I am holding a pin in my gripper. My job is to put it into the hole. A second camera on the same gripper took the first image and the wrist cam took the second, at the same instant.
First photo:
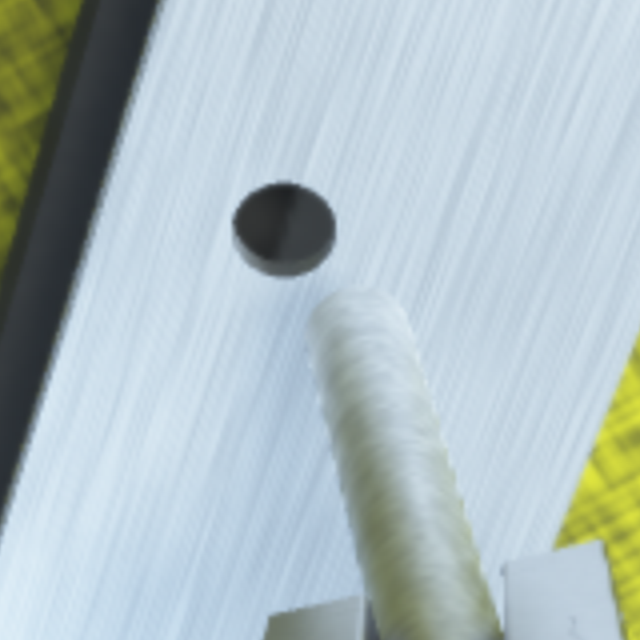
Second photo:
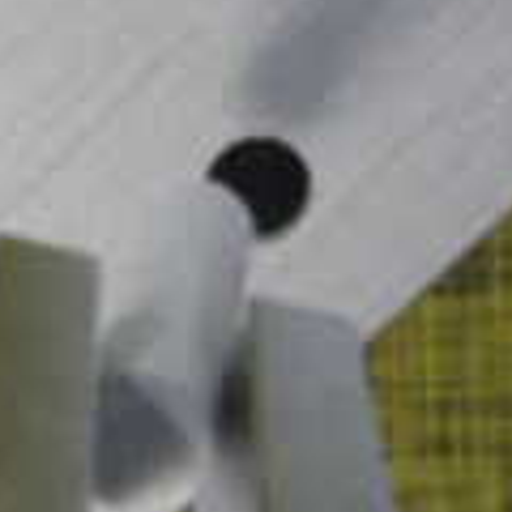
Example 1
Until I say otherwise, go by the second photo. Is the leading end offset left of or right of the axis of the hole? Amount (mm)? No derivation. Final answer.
5.2 mm left

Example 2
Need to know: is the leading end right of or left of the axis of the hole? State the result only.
left

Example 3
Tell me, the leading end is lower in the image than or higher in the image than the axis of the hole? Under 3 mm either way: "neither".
neither

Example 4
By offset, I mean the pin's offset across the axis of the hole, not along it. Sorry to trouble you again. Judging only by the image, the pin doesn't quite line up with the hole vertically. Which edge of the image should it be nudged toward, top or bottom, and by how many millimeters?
Bottom, 1.0 mm

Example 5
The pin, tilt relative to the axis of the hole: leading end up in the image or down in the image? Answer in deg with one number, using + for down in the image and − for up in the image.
1

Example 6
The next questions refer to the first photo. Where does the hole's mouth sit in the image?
(284, 230)

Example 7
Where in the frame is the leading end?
(357, 334)

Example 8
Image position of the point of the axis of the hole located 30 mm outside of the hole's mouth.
(281, 432)

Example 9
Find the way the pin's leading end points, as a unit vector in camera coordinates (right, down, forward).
[-0.13, -0.49, 0.86]

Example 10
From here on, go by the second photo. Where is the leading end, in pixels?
(197, 235)

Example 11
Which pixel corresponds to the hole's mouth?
(258, 189)

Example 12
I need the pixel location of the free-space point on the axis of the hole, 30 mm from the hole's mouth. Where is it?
(292, 287)

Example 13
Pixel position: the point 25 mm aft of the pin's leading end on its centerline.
(174, 318)

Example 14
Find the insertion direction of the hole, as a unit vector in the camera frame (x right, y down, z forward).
[-0.02, -0.23, 0.97]

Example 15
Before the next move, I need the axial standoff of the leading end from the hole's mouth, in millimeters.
19.5

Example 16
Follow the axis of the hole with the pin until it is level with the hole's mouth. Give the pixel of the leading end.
(182, 175)

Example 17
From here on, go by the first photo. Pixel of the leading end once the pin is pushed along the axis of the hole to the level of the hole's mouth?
(354, 209)
